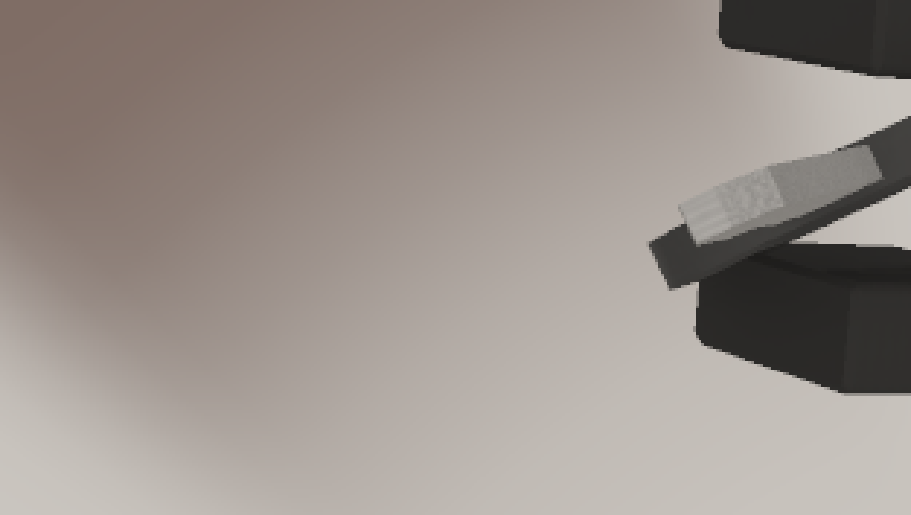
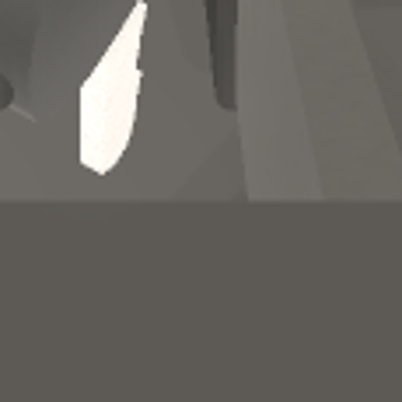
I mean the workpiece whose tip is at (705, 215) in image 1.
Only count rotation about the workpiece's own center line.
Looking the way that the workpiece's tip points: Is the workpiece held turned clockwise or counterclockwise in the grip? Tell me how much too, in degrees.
31° clockwise

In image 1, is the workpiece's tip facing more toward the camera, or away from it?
toward

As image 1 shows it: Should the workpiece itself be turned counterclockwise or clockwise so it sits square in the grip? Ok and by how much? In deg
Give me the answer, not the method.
31° clockwise
